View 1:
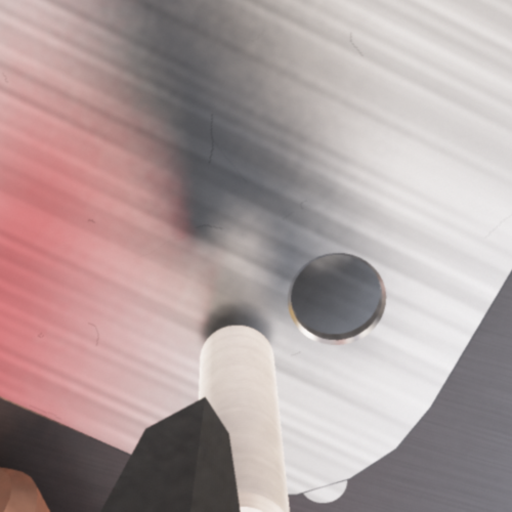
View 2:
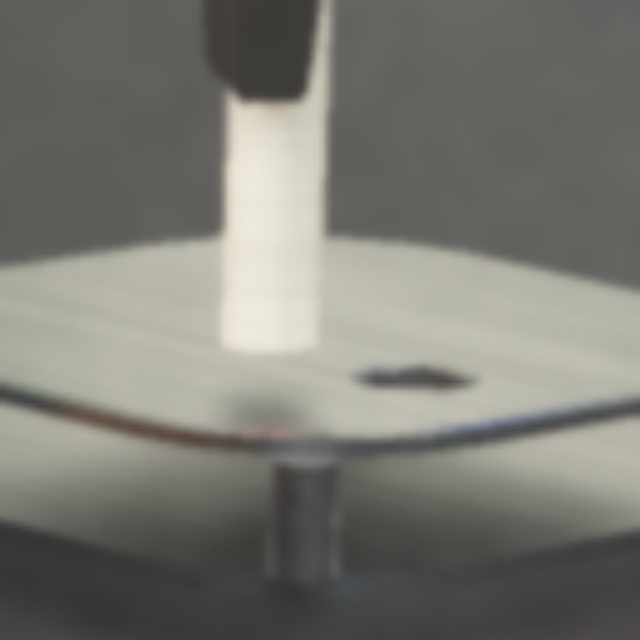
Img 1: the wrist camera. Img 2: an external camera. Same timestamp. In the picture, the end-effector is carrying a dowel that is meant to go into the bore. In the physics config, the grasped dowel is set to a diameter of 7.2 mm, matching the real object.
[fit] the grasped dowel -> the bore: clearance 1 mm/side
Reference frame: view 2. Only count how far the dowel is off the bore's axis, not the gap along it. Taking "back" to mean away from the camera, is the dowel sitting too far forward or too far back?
too far forward
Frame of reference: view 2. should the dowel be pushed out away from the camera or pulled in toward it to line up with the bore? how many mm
pushed out away from the camera, 1.5 mm
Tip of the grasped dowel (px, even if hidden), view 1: (236, 356)
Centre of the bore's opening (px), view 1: (336, 299)
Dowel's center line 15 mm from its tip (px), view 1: (239, 433)
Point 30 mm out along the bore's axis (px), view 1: (378, 460)
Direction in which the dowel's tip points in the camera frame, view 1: [0.00, -0.24, 0.97]
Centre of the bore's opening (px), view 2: (415, 378)
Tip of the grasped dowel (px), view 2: (269, 352)
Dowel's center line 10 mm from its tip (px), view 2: (273, 223)
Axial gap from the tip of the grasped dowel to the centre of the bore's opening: 2.1 mm
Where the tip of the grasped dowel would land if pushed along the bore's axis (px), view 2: (268, 379)
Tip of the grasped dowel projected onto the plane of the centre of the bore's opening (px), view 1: (236, 347)
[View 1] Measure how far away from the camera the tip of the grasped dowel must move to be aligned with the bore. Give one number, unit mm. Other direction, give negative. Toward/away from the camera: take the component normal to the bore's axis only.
-3.7
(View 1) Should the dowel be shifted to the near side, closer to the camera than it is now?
Yes
